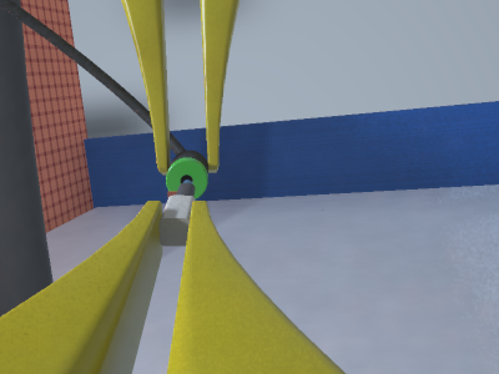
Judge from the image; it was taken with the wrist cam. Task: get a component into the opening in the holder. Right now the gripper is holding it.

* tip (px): (187, 185)
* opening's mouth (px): (186, 181)
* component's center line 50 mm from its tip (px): (177, 224)
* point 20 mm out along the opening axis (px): (183, 193)
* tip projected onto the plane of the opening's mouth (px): (188, 182)
